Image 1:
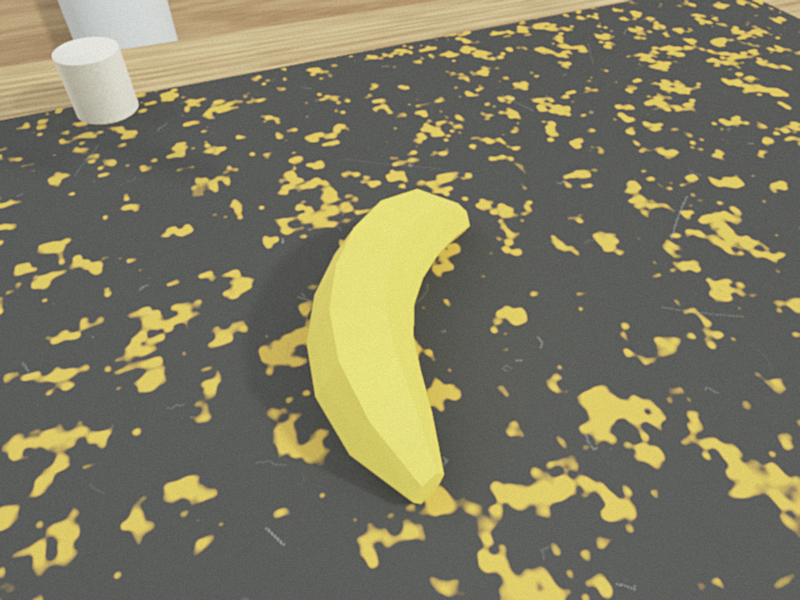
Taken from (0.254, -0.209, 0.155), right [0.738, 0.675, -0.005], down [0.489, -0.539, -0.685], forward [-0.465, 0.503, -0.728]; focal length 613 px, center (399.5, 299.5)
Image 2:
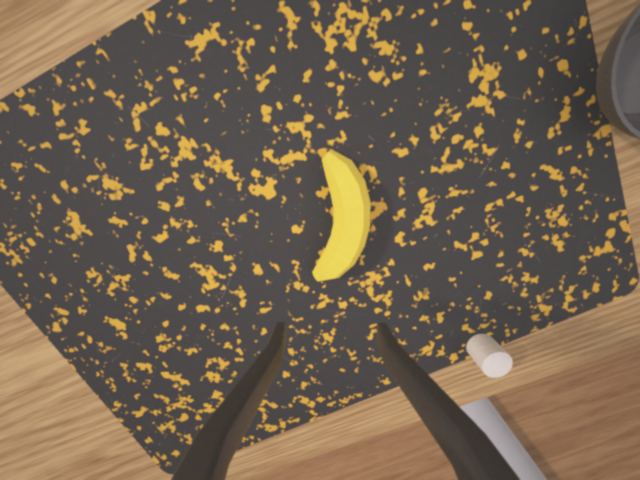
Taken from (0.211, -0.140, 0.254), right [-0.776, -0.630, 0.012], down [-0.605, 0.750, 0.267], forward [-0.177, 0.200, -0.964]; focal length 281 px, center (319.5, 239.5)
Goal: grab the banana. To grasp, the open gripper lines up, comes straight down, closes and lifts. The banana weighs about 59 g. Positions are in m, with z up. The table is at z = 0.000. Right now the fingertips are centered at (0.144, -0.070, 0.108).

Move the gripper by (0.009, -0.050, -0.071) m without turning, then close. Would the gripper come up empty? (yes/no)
yes

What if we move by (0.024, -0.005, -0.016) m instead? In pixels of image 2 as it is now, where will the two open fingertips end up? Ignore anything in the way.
(263, 290) and (349, 291)

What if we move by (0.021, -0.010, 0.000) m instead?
(266, 300) and (360, 301)

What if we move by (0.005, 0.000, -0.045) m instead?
(287, 293) and (359, 293)

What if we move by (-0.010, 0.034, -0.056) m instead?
(278, 327) and (344, 327)

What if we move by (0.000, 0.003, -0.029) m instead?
(288, 310) and (365, 311)

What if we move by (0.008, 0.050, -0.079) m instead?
(254, 313) and (314, 314)

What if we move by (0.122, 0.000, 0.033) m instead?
(34, 214) and (170, 215)

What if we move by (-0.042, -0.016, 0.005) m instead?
(358, 357) and (448, 358)
